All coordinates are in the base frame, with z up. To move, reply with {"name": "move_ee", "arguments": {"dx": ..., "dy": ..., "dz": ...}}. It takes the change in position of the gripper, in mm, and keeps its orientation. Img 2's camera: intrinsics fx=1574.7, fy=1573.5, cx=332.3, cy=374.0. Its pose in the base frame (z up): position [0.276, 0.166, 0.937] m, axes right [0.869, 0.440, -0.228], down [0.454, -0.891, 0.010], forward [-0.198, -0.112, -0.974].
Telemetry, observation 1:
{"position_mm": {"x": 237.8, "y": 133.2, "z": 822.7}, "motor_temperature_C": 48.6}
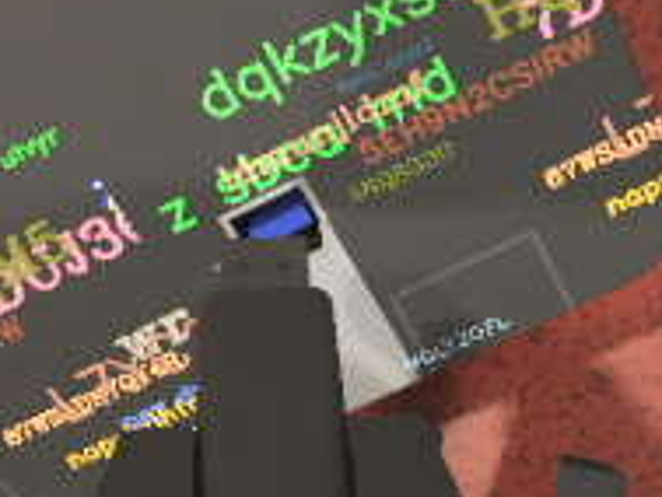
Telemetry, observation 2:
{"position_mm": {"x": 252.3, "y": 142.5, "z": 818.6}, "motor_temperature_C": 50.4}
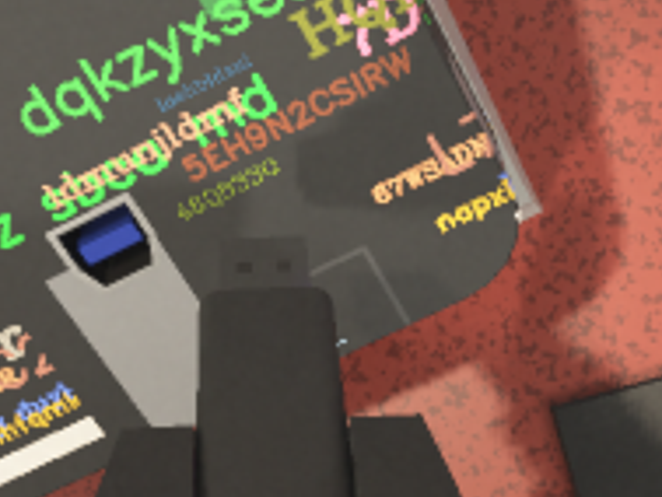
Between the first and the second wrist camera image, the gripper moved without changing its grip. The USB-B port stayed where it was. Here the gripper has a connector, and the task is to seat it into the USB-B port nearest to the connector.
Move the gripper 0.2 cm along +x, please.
{"name": "move_ee", "arguments": {"dx": 2.0, "dy": 0.0, "dz": 0.0}}
